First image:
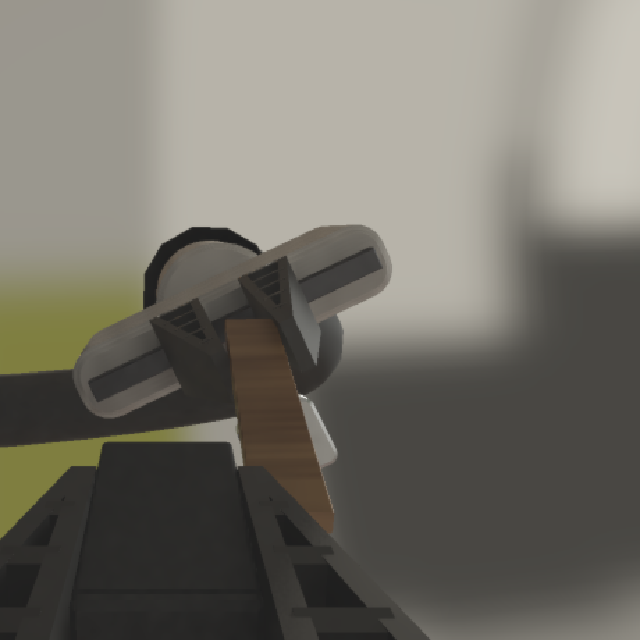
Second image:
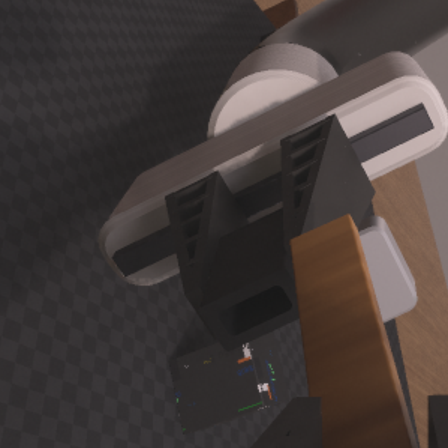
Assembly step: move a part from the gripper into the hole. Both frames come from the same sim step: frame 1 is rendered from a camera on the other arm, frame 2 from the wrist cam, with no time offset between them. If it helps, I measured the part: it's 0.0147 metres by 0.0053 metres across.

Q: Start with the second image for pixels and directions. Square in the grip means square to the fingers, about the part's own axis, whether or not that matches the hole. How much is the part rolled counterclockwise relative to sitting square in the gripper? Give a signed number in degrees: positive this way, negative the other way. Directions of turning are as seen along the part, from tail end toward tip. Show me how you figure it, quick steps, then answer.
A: Across its tip, its midline runs from (294, 248) to (353, 222)
Square in the fingers, that would run from (291, 239) to (356, 231)
So it's rolled about 22° counterclockwise
=> 22
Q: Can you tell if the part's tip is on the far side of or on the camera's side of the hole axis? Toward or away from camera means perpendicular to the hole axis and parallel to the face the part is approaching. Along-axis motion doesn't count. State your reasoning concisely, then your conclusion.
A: The second image: tip at (323, 235), hole at (255, 310)
The first image: tip at (293, 523), hole at (166, 476)
Let g be the gap along the axis, d the offset away from the second image's camera, and s the offset to the right in the second image
s ≈ 14.4 mm
In the second image it looks -18.0 mm out along the axis: 0.53 g + 0.85 d - 0.07 s = -18.0
In the first image it looks 23.3 mm across the axis (right is positive): -0.52 d + 0.85 s = 23.3
Solving: g = 2.1 mm, d = -21.3 mm
=> camera's side
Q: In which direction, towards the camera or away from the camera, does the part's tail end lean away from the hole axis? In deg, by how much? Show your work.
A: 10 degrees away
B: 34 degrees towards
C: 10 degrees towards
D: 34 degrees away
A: If it were straight, the part would be seen about 26° from end-on
It's seen about 36° from end-on
Its tail end leans 36 - 26 = 10° away from the camera, so its tip points towards the camera
=> A
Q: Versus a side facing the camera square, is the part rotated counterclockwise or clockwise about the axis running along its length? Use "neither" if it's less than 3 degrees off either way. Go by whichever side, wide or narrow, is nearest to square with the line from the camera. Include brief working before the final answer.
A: Across its tip, its midline runs from (294, 248) to (353, 222)
Square to the camera, that would run from (291, 242) to (356, 228)
So it's rolled about 15° counterclockwise
=> counterclockwise
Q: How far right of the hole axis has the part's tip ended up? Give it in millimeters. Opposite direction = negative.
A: 14.4
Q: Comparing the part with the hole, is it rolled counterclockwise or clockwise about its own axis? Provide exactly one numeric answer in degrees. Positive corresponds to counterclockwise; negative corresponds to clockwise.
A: -2
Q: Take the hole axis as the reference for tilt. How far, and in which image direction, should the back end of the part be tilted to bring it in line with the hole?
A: 7° to the left
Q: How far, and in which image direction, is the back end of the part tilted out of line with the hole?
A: 7° to the right
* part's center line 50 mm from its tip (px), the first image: (259, 371)
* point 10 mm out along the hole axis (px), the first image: (166, 448)
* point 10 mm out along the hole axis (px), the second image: (251, 335)
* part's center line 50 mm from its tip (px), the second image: (359, 415)
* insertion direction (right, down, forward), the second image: [-0.10, -0.33, 0.94]
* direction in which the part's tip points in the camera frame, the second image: [-0.19, -0.48, 0.85]
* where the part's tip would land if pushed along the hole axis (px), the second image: (323, 232)
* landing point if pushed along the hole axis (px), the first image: (295, 529)
